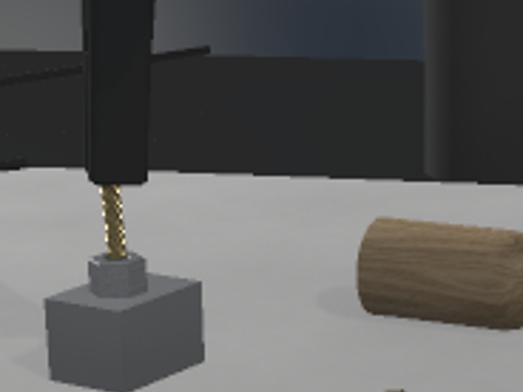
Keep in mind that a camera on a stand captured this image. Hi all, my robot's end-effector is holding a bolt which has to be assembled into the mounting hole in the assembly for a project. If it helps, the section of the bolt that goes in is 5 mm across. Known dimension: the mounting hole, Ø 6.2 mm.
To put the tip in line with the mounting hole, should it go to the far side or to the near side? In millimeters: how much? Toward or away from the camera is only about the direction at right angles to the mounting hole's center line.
Unclear from this view: somewhere between 6.0 mm to the near side and 7.0 mm to the far side. A closer look or another angle would help.
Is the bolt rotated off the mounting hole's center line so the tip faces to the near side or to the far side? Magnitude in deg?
Can't tell exactly from this view: somewhere between 19° to the near side and 15° to the far side. I'd look again from closer, or from another side.
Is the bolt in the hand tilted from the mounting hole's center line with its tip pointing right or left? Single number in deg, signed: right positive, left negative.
+2
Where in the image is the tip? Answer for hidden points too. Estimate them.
(117, 256)
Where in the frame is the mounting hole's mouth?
(116, 257)
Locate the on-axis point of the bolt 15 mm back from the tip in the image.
(111, 196)
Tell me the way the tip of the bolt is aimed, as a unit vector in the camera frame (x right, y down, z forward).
[0.05, 0.92, 0.39]
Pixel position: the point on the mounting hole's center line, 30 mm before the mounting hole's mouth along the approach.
(109, 135)
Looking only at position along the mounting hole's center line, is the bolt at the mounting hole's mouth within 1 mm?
Yes
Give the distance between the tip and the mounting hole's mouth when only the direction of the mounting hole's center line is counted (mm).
0.3 mm
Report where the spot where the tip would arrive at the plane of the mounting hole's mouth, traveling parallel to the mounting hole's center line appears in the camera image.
(117, 257)
